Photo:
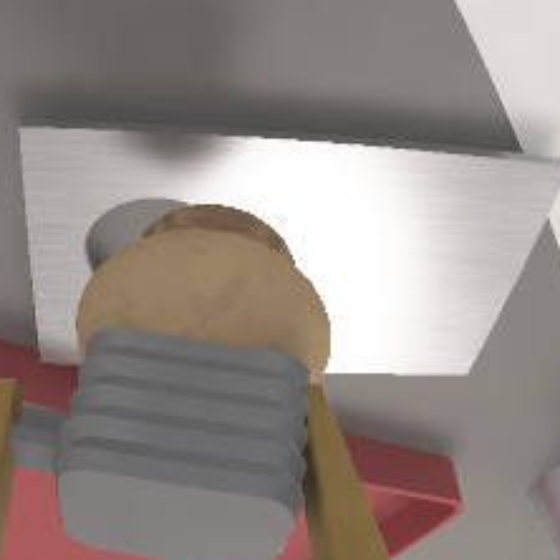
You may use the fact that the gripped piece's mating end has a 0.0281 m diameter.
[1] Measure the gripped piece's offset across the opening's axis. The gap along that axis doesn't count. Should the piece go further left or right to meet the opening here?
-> left
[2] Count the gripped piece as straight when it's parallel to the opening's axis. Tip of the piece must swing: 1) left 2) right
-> 1
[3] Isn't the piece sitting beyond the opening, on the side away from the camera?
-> No
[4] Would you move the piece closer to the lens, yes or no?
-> No
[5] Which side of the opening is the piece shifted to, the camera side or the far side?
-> The camera side, 16.5 mm.
